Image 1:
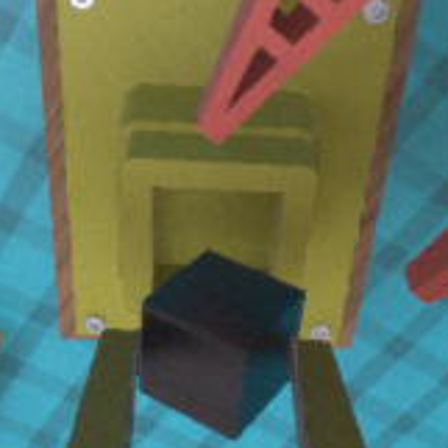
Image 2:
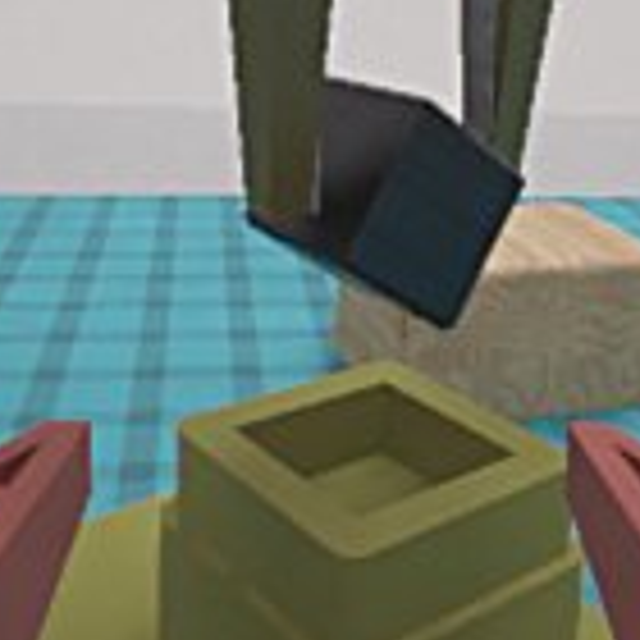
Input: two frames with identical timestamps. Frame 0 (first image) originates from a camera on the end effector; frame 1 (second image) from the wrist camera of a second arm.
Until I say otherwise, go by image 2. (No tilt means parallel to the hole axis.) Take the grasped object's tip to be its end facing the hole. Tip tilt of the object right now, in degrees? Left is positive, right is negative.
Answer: +25°
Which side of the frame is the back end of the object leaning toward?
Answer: Right
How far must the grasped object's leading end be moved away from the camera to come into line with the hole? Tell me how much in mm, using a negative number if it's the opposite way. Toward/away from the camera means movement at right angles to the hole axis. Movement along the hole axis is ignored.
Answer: 5
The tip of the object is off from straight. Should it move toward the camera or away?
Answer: away
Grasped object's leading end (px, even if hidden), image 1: (252, 312)
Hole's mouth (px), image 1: (214, 245)
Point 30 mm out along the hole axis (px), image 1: (216, 338)
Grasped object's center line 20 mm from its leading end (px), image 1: (191, 370)
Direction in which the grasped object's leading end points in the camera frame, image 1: [0.54, -0.49, 0.68]
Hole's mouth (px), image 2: (373, 440)
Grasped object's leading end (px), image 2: (343, 277)
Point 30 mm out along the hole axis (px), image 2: (384, 213)
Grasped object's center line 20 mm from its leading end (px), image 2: (420, 133)
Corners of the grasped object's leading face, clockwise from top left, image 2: (247, 225), (339, 268), (442, 330), (346, 285)
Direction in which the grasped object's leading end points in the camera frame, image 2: [-0.47, 0.86, -0.21]
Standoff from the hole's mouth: 23 mm
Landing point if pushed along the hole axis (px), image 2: (335, 458)
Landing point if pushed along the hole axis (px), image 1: (247, 243)
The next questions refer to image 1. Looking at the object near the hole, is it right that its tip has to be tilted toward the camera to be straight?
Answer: Yes
